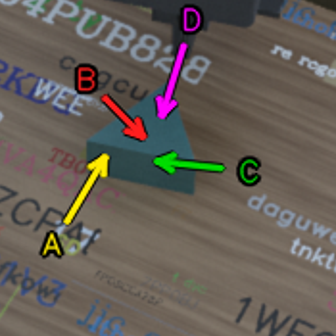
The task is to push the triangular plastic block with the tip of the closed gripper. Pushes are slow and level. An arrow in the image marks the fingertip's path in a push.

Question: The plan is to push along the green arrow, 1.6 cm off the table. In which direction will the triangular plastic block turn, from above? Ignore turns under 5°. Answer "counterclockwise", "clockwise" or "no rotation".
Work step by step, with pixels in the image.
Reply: The push goes from [221, 168] to [157, 161].
In the image, it goes mostly left.
The center of mass is at [150, 144].
The push's line passes below the center of mass.
Pushing left, below the center of mass, turns it clockwise.
Answer: clockwise
